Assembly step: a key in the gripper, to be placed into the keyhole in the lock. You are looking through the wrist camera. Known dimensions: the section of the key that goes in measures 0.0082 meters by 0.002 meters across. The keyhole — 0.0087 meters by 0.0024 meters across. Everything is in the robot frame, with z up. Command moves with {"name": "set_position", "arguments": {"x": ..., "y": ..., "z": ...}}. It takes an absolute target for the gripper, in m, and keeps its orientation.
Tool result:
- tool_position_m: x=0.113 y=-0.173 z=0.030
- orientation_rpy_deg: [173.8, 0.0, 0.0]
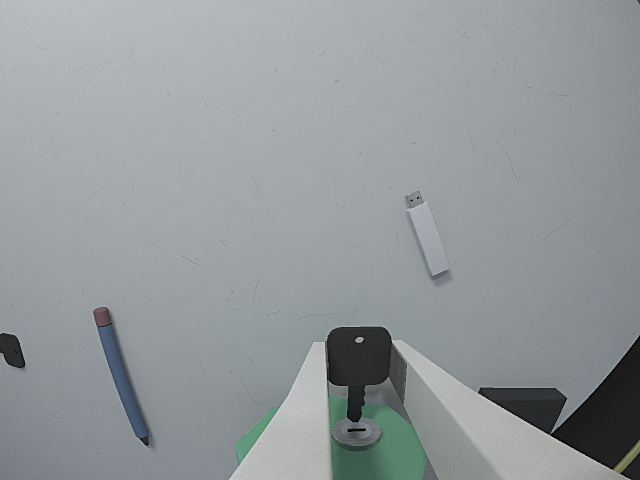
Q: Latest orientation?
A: [173.8, 0.0, 0.0]
